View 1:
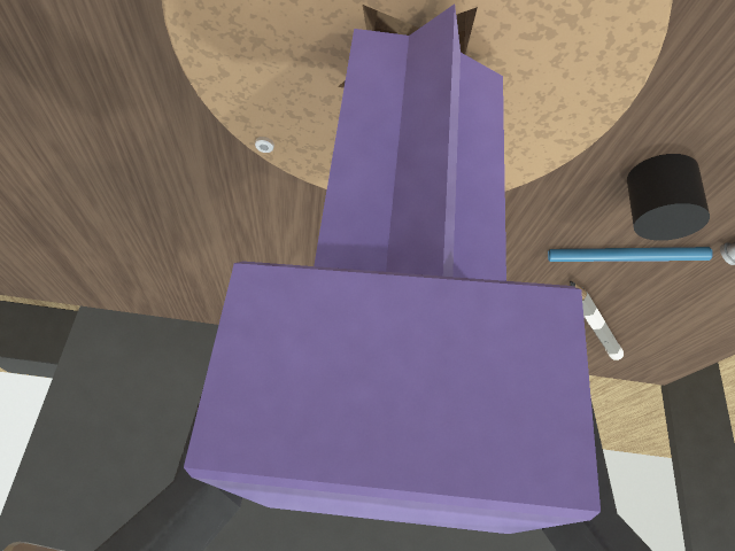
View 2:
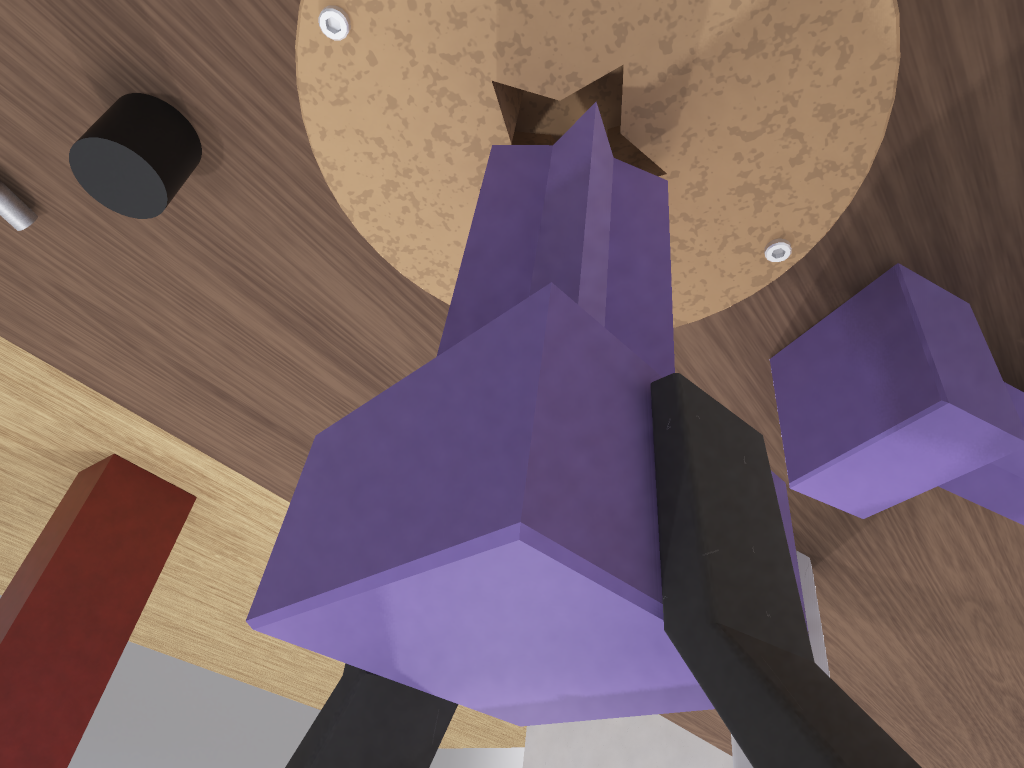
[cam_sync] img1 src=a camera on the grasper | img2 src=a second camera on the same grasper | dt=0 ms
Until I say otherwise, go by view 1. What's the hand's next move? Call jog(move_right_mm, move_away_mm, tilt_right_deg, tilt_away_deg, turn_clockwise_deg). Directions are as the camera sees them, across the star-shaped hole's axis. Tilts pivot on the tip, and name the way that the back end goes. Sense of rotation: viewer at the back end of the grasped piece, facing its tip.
jog(-1.3, 4.7, 0, 0, 17)
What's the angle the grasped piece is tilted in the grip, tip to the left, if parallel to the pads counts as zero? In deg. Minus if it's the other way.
-2
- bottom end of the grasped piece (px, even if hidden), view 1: (421, 69)
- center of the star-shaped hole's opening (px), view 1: (416, 69)
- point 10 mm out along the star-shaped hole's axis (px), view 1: (414, 96)
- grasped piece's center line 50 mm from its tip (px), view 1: (408, 231)
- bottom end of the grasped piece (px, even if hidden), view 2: (574, 184)
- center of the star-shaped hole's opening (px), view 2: (567, 154)
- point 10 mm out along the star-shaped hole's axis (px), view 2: (563, 180)
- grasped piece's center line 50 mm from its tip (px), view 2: (556, 343)
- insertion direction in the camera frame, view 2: [0.13, -0.77, 0.62]
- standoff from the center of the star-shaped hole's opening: 5.1 mm
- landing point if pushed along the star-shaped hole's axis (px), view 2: (575, 171)
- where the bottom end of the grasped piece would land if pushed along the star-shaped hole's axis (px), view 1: (422, 55)
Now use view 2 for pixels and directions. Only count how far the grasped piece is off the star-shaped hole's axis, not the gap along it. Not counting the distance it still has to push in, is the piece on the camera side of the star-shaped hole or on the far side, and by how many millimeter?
On the far side, 4.1 mm.
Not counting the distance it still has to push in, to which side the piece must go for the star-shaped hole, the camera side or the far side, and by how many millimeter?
To the camera side, 4.1 mm.
